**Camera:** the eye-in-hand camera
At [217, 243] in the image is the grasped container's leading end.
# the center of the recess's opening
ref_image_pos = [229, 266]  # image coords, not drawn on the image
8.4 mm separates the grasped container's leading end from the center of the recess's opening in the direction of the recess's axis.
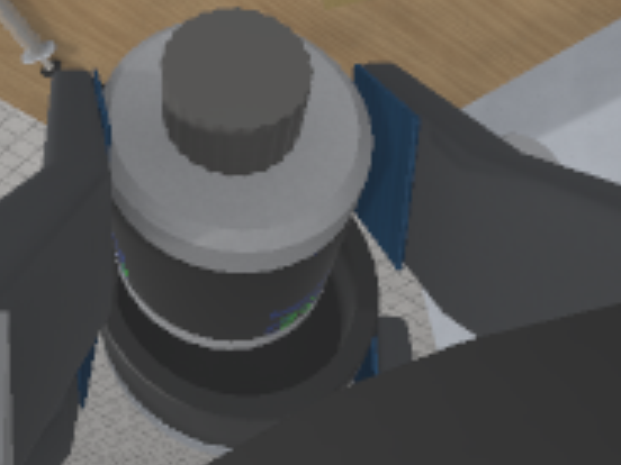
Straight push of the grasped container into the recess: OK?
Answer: Yes. It's lined up and straight, so guide it straight in.

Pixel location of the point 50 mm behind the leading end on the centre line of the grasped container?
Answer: [232, 93]

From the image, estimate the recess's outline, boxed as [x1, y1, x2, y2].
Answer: [110, 160, 356, 395]

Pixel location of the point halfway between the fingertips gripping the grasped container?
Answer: [222, 133]

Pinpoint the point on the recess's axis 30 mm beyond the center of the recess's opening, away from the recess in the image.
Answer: [239, 189]

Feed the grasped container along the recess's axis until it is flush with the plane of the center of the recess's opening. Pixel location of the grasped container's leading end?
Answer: [216, 263]

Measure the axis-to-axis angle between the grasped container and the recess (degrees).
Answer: 2°
